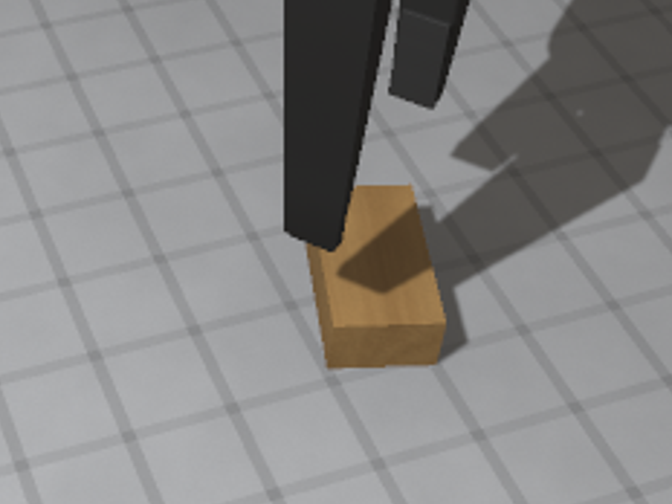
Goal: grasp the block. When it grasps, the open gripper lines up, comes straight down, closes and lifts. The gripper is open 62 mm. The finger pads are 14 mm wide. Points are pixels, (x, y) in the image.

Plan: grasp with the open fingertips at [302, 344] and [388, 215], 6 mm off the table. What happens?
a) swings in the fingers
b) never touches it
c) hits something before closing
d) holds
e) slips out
c
